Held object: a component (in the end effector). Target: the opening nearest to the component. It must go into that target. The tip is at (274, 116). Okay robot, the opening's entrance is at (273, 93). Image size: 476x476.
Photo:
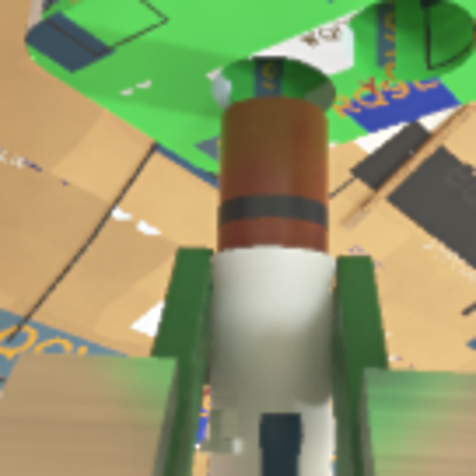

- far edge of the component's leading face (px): (273, 134)
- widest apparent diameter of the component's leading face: 103 px
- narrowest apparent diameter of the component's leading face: 38 px
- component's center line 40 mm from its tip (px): (270, 406)
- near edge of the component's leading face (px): (276, 96)
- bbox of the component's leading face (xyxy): [223, 96, 325, 134]
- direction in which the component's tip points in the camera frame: [0.01, -0.99, 0.15]
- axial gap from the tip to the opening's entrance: 2.4 mm
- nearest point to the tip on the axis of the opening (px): (273, 108)
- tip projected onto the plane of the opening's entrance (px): (275, 101)
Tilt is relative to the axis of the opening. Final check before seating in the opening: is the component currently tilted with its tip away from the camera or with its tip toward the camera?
It is tilted with its tip 11° toward the camera.
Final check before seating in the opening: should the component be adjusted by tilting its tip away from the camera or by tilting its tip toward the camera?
It should be adjusted by tilting its tip 11° away from the camera.
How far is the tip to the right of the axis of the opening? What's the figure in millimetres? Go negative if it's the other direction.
0.3
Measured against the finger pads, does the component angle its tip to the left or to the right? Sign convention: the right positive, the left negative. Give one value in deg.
-2
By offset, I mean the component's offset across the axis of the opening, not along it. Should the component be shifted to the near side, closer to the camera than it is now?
Yes
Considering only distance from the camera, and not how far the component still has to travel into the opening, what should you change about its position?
Move it closer to the camera
